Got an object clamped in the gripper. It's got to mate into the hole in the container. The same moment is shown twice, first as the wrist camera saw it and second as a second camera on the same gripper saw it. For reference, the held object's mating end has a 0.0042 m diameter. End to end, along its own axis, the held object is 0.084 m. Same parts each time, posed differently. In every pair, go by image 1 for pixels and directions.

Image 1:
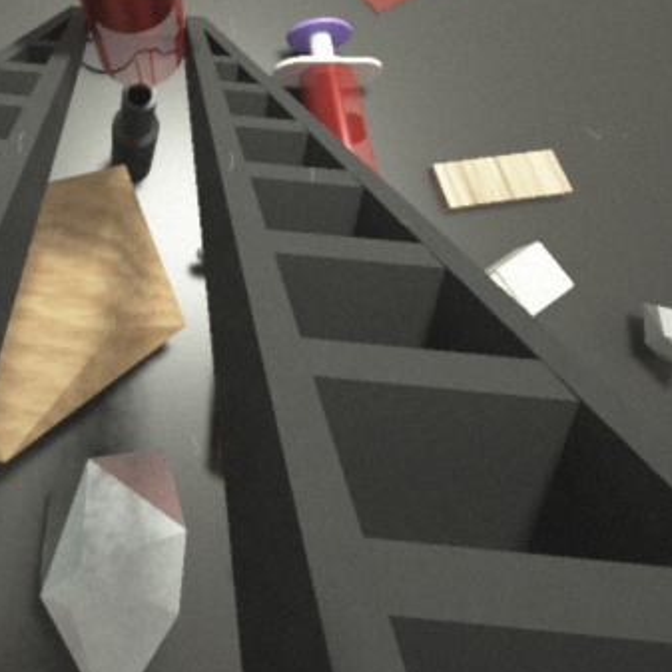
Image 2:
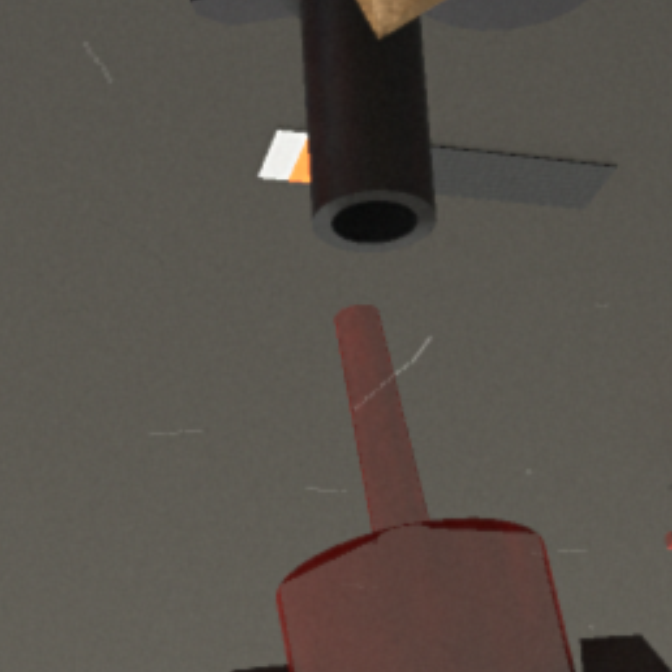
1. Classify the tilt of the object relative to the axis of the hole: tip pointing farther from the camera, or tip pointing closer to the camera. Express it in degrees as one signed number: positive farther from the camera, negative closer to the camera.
3.5
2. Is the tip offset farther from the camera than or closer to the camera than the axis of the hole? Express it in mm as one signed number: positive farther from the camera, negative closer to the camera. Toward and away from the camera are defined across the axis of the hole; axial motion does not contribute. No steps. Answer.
-0.4

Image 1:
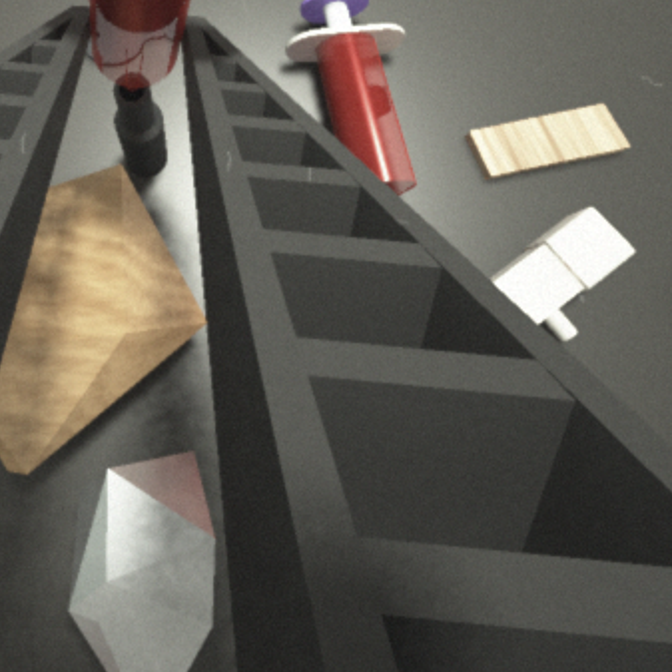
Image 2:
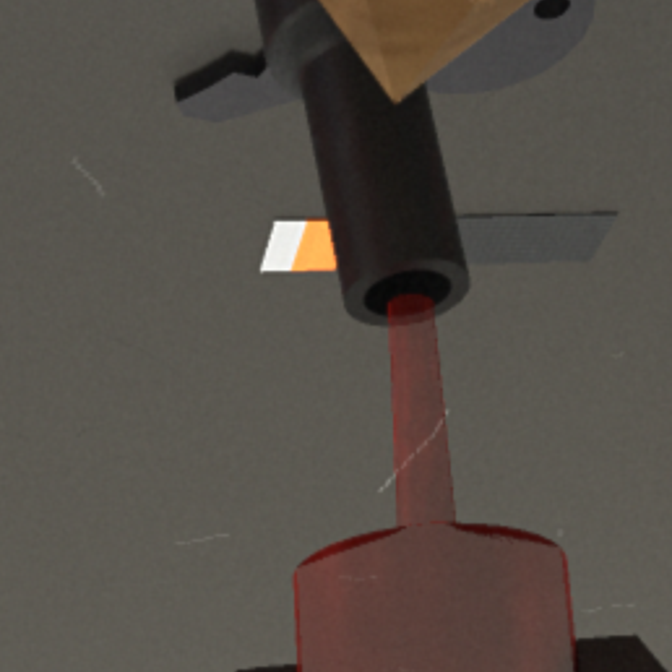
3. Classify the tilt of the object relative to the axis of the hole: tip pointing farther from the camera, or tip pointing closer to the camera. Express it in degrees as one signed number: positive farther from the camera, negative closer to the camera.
1.8
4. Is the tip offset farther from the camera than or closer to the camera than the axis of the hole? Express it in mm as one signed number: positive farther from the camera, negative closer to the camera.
1.1

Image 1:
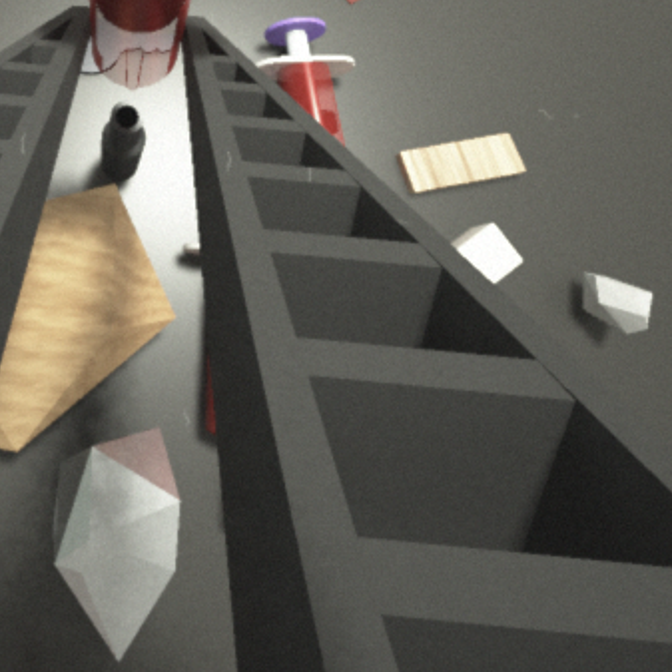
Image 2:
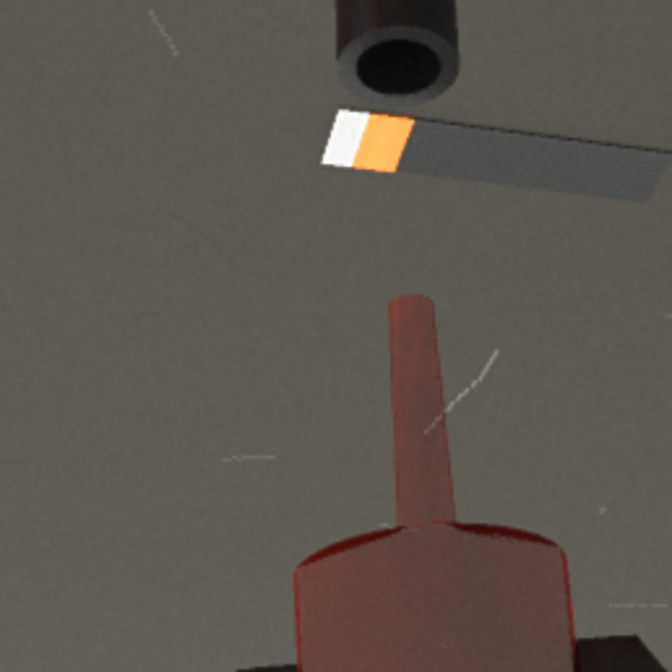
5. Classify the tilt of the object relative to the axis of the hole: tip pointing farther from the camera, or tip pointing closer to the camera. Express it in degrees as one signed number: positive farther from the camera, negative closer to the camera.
-3.2
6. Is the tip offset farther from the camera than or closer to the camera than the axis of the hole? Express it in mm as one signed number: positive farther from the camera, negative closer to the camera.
2.5
